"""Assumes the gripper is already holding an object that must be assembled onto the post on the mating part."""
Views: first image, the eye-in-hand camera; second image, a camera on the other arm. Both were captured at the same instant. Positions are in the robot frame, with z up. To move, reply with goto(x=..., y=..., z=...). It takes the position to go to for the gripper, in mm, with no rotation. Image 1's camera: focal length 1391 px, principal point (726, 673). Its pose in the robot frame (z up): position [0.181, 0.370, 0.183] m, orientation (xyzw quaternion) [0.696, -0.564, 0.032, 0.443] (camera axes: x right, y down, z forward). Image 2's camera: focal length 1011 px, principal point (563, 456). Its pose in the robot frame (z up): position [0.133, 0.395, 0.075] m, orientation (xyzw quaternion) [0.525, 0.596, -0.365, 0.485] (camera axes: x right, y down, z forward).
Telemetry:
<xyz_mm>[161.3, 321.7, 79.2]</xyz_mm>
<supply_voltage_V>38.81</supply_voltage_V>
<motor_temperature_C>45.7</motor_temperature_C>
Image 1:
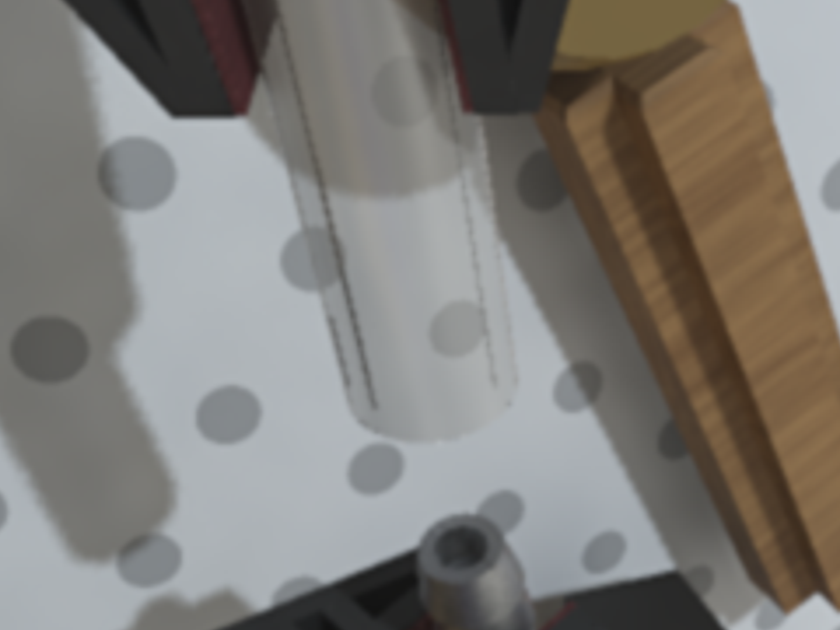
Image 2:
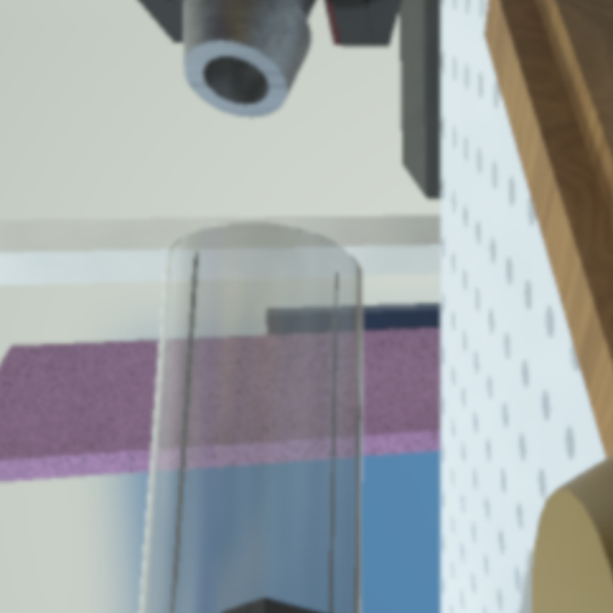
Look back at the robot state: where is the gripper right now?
[161.3, 321.7, 79.2]

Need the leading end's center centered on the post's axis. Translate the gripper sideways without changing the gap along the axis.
goto(x=158.6, y=323.8, z=83.9)

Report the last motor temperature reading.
45.7 C
